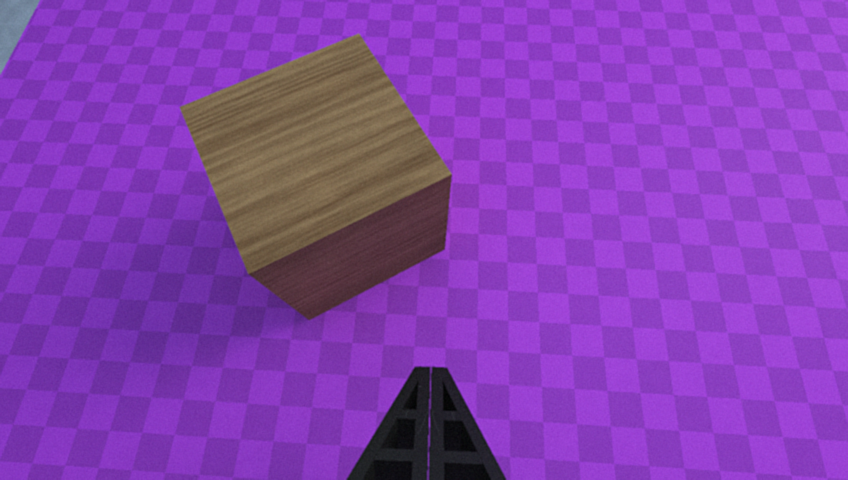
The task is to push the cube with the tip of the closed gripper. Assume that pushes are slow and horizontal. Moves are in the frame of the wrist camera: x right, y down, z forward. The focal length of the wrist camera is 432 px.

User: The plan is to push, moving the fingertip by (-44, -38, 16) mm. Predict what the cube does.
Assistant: It slides, and turns clockwise by about 20° (seen from above).

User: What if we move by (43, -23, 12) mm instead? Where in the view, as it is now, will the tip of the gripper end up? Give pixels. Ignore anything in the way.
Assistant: (582, 295)
